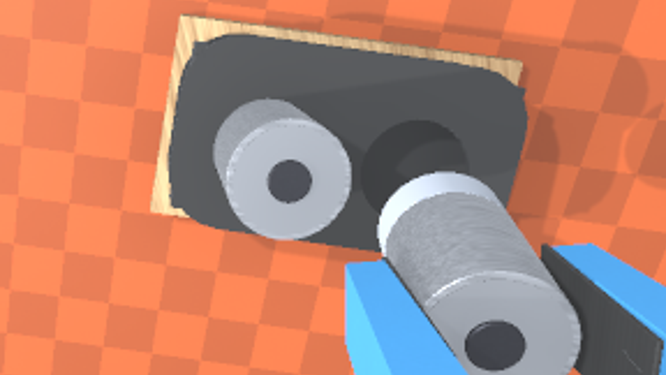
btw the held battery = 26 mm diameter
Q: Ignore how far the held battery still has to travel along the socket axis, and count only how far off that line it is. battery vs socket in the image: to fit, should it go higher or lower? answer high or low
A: high
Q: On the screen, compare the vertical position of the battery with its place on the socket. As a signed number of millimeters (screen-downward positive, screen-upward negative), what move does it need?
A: -6.9 mm
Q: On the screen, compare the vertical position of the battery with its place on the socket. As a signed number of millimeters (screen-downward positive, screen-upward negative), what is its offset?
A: +6.9 mm
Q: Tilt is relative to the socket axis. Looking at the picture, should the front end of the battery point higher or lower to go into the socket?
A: lower
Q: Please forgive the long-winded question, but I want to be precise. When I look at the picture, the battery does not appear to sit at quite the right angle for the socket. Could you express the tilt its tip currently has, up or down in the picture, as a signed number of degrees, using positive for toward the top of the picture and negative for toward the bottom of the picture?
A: +7°
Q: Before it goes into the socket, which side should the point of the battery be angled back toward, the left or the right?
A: It should be angled back toward the left.
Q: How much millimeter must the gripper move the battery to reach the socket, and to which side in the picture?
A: 2.0 mm to the right
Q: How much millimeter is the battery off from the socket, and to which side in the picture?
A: 2.0 mm to the left
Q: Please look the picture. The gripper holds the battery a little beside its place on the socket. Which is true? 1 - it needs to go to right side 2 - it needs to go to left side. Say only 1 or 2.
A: 1
